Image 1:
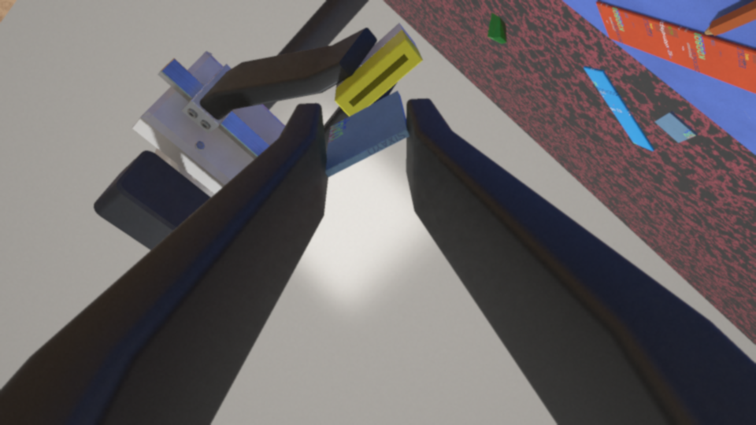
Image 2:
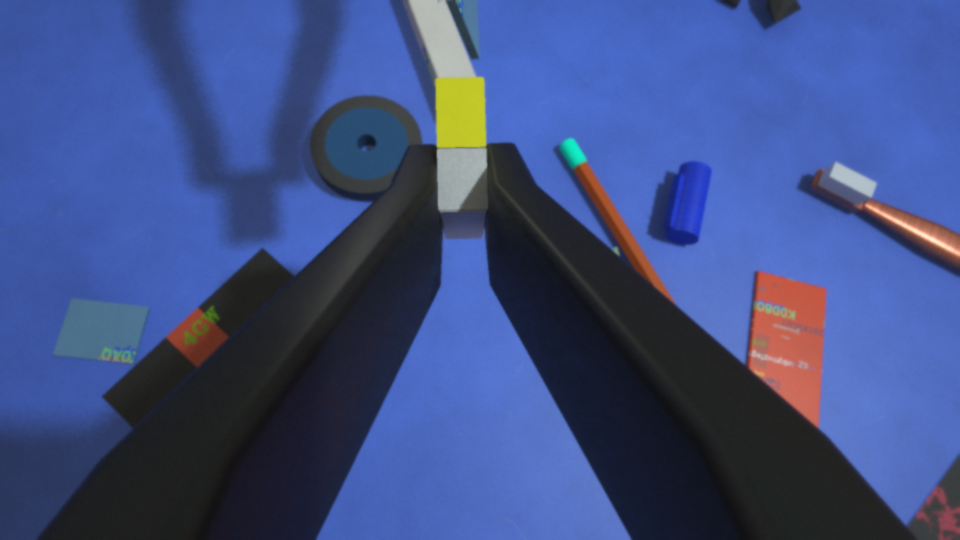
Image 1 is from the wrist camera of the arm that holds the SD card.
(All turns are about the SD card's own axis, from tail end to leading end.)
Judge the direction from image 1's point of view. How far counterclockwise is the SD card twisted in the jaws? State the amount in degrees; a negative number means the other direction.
27
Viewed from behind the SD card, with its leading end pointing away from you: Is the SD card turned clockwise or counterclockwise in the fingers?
counterclockwise
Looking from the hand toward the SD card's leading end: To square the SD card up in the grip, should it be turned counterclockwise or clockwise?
clockwise
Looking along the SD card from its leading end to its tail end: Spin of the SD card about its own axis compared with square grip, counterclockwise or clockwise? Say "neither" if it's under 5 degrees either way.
clockwise
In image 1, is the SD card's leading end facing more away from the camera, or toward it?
away
